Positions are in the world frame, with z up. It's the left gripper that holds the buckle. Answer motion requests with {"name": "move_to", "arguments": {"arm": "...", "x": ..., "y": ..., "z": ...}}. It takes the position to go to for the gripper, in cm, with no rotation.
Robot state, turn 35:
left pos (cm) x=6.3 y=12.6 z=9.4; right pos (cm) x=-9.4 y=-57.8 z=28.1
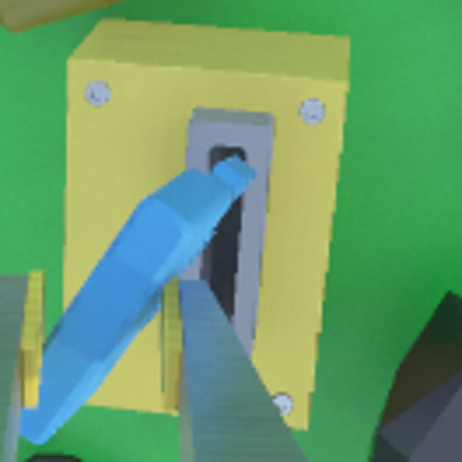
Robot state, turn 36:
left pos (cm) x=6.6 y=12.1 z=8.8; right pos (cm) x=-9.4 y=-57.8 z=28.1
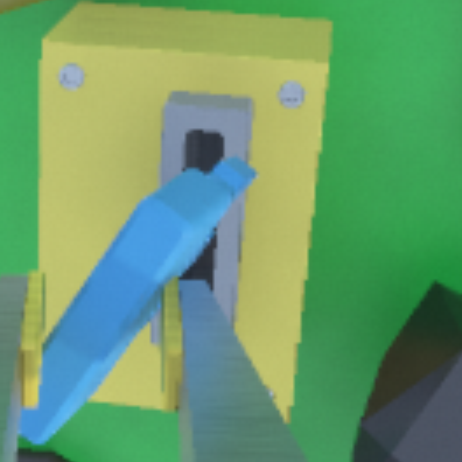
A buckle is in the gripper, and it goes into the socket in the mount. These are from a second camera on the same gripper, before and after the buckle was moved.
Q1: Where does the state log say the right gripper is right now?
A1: x=-9.4 y=-57.8 z=28.1

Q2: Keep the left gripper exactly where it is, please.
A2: {"name": "move_to", "arguments": {"arm": "left", "x": 6.6, "y": 12.1, "z": 8.8}}

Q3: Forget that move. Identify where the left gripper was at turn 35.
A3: x=6.3 y=12.6 z=9.4
